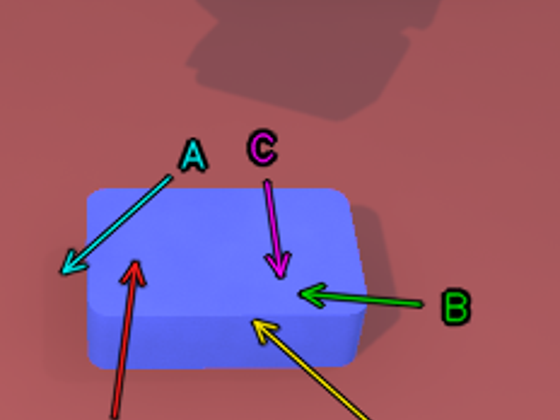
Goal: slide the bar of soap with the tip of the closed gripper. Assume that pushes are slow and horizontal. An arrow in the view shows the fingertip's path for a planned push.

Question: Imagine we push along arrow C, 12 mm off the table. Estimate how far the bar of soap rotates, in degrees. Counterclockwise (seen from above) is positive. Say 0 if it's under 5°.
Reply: -30
